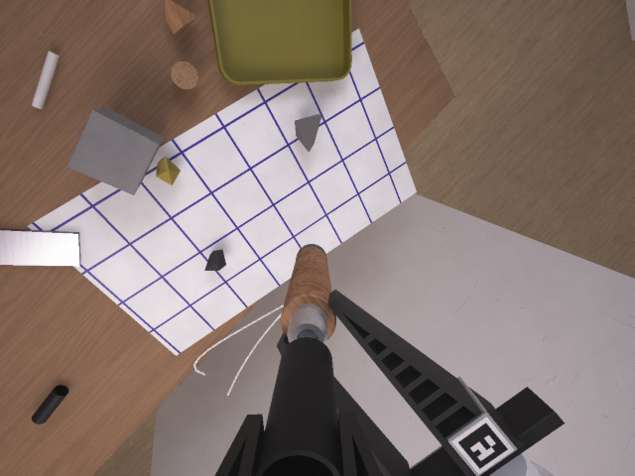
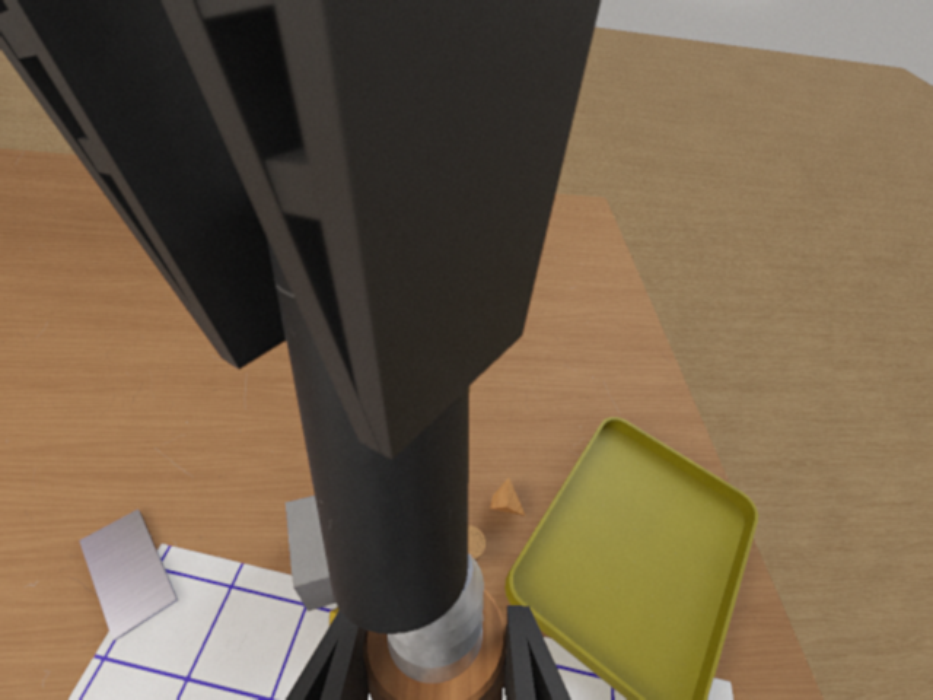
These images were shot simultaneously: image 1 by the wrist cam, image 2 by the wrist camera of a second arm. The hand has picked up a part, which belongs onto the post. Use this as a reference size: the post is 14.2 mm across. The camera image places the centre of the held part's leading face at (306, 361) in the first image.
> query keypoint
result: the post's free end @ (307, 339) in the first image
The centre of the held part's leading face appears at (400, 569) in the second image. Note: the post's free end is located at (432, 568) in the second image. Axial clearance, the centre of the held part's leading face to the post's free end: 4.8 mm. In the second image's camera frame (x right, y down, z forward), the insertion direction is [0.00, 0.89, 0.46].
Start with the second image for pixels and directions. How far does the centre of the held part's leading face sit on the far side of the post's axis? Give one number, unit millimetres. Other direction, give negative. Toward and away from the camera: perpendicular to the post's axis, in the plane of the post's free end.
-3.4
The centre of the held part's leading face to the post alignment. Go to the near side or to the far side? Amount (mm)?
3.4 mm to the far side
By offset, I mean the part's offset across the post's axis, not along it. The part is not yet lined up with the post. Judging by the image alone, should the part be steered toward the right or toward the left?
Toward the right
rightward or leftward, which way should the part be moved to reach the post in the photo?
rightward
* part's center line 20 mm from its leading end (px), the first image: (304, 400)
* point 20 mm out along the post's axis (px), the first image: (305, 373)
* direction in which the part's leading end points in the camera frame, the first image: [0.00, -0.14, 0.99]
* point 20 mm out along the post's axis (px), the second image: (426, 452)
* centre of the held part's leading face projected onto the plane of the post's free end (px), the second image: (403, 594)
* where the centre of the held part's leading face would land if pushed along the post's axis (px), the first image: (307, 353)
